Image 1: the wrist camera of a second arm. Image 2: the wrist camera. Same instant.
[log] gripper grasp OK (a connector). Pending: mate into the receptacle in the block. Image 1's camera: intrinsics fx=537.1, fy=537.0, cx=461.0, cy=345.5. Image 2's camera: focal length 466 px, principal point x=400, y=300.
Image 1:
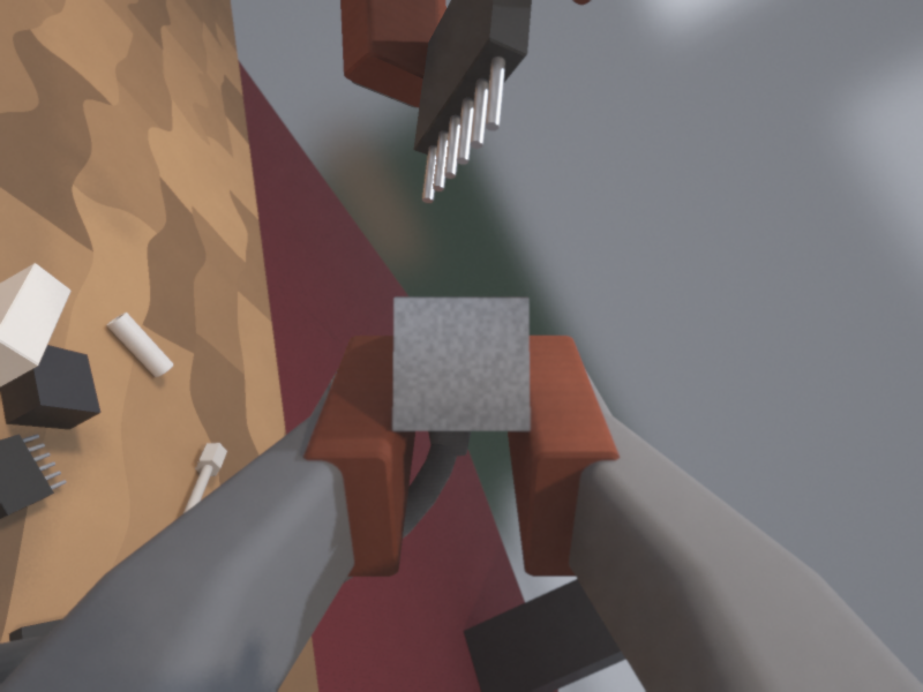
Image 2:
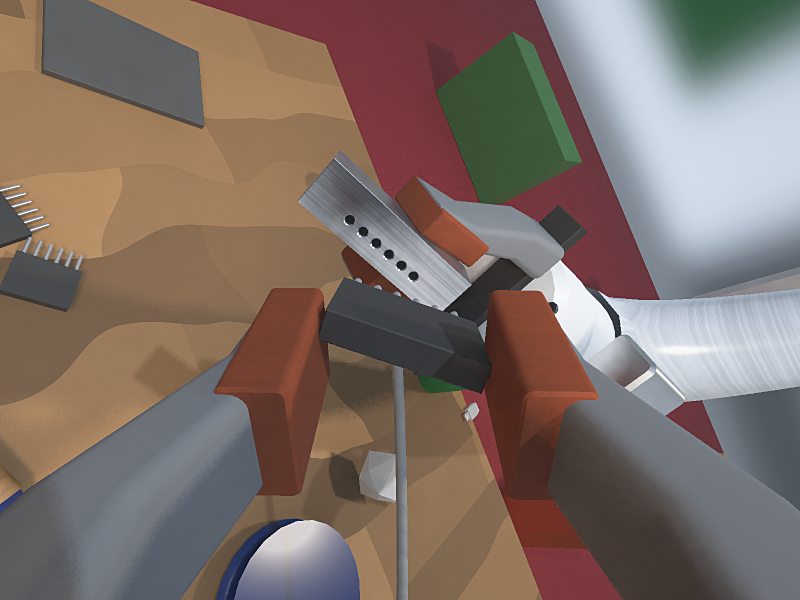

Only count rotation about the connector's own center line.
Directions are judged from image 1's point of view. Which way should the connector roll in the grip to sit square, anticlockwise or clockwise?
Clockwise
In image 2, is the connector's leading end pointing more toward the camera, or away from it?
Away
